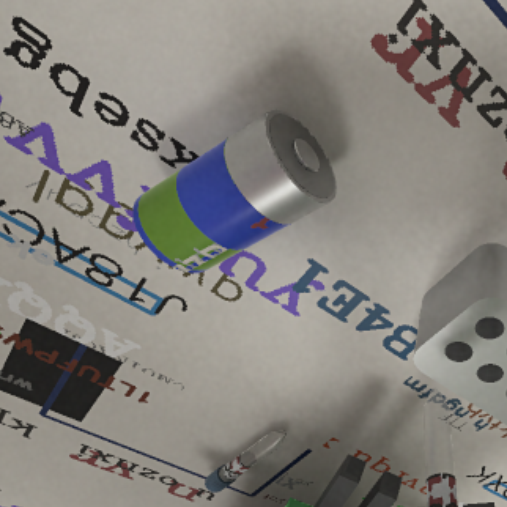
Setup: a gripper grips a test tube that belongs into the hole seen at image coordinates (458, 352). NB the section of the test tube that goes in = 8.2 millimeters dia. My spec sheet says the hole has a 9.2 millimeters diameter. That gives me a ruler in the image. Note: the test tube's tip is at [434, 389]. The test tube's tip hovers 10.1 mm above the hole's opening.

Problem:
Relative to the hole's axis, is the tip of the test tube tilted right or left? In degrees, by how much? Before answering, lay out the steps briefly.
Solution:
Tip at [434, 389]
30 mm back along its center line: [440, 475]
If it were straight, that would be at [426, 469]
The difference has a component of 14.6 px right
At about 3.57 px/mm, that's 14.6 / 3.57 = 4.1 mm
Its back end leans asin(4.1 / 30) = 8° that way, so its tip points left
So: Left, 8°
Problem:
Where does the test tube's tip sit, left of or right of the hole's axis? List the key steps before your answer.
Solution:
Tip at [434, 389], hole at [458, 352]
Gap along the axis ≈ 10.1 mm
Pushed straight in, it lands at [437, 367]
Its miss has a component of 20.3 px left
Scale that way ≈ 3.05 px/mm
Offset = 20.3 / 3.05 = 6.7 mm
So: Left
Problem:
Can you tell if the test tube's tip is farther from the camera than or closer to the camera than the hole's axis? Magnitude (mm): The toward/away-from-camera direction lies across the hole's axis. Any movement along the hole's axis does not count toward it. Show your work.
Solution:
Tip at [434, 389], hole at [458, 352]
Gap along the axis ≈ 10.1 mm
Pushed straight in, it lands at [437, 367]
Its miss has a component of 16.9 px farther from the camera
Scale that way ≈ 2.15 px/mm
Offset = 16.9 / 2.15 = 7.9 mm
So: Farther, 7.9 mm
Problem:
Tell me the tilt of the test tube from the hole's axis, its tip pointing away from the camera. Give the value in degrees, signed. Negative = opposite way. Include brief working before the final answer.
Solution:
Tip at [434, 389]
30 mm back along its center line: [440, 475]
If it were straight, that would be at [426, 469]
The difference has a component of 6.3 px farther from the camera
At about 1.96 px/mm, that's 6.3 / 1.96 = 3.2 mm
Its back end leans asin(3.2 / 30) = 6° that way, so its tip points closer to the camera
So: -6
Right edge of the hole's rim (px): [472, 353]
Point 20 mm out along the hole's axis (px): [455, 398]
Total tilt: 10°
